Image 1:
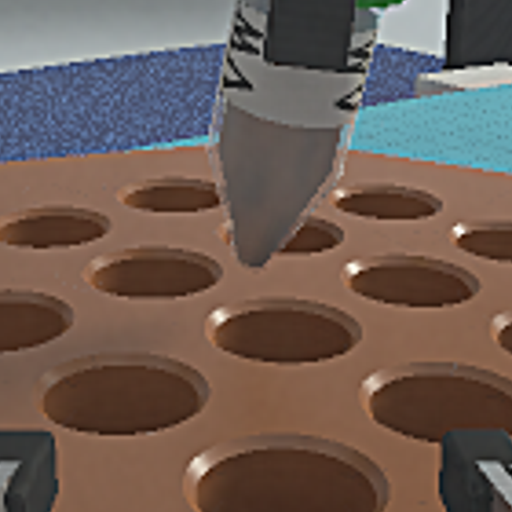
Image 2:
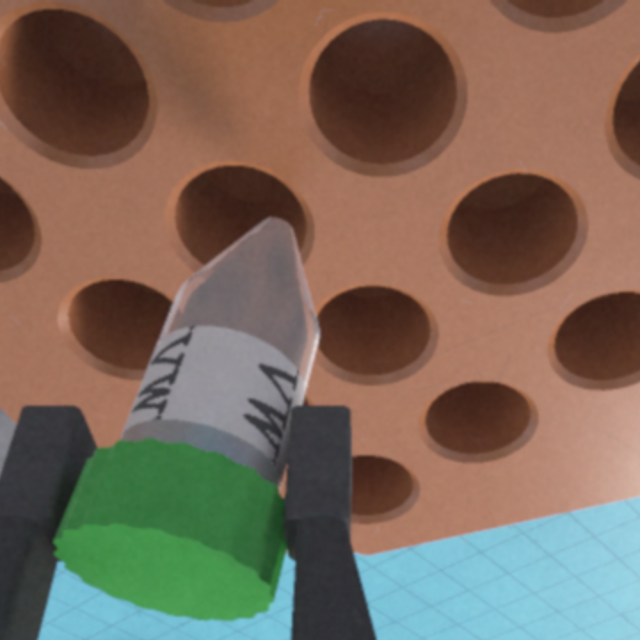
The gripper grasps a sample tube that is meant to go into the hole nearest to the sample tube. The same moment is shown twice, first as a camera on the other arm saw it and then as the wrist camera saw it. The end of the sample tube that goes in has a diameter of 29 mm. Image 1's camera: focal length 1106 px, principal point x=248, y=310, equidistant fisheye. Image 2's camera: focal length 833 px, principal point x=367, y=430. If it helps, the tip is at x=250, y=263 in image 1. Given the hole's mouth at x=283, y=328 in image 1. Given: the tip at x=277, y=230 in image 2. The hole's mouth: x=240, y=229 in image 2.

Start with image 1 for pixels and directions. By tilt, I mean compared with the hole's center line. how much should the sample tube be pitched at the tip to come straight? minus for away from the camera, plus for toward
+9°
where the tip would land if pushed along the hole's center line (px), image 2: x=280, y=202
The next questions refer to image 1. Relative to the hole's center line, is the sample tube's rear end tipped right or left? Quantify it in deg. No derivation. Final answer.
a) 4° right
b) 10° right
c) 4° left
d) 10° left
b
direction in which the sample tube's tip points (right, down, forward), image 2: [0.16, -0.82, 0.55]
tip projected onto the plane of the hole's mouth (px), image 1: x=249, y=309
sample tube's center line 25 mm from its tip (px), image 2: x=249, y=317
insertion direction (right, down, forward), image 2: [0.00, -0.73, 0.68]
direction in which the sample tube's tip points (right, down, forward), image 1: [-0.19, 0.82, 0.53]
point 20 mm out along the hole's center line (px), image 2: x=230, y=282
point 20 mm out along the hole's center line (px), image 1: x=286, y=241
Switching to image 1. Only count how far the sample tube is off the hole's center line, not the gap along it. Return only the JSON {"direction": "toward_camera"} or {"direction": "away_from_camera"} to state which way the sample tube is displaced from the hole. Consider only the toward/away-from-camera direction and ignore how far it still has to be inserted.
{"direction": "away_from_camera"}
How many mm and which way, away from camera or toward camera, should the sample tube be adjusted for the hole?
10 mm toward the camera.
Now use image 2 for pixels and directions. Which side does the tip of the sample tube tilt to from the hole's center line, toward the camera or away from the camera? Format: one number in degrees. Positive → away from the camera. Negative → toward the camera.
-11
